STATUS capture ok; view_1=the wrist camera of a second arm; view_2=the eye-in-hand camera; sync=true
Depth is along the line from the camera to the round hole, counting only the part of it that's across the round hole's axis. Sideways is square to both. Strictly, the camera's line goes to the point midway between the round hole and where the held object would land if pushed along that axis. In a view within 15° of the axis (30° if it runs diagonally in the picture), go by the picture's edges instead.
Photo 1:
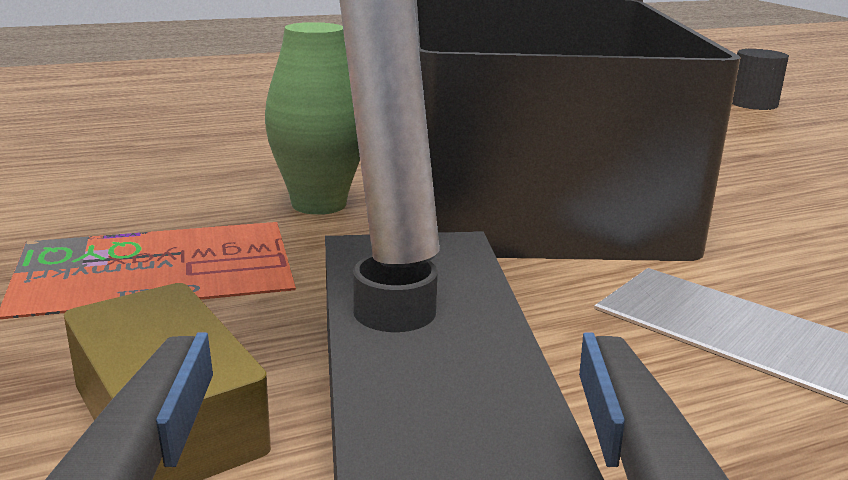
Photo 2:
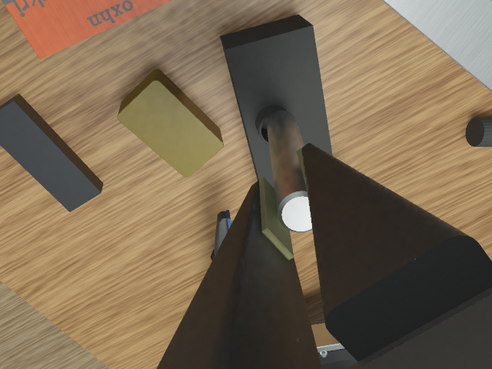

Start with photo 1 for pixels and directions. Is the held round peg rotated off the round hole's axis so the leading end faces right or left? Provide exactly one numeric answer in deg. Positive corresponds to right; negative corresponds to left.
7
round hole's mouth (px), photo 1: (395, 268)
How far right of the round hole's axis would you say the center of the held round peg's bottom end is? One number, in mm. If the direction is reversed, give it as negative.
2
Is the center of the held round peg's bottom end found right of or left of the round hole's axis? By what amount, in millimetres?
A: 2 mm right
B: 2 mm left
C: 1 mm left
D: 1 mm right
A
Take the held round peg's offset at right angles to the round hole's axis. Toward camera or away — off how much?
3 mm away from the camera.
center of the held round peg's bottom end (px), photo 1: (406, 257)
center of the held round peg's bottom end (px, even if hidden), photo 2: (281, 124)
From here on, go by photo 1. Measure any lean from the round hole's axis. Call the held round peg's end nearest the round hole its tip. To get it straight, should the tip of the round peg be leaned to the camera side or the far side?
Lean it 6° to the far side.
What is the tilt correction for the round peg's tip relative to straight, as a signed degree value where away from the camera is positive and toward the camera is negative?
+6°
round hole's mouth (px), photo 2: (276, 129)
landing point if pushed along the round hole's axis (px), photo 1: (406, 262)
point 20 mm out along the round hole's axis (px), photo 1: (396, 184)
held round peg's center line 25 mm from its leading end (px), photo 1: (394, 149)
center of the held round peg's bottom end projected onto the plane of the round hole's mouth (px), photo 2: (280, 123)
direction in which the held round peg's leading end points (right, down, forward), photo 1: [0.10, 0.95, 0.30]
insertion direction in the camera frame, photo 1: [-0.03, 0.91, 0.41]
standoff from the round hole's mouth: 1 mm
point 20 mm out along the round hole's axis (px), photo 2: (284, 146)
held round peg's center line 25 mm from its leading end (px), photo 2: (285, 140)
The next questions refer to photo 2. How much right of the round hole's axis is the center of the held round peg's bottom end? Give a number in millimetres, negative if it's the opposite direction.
3
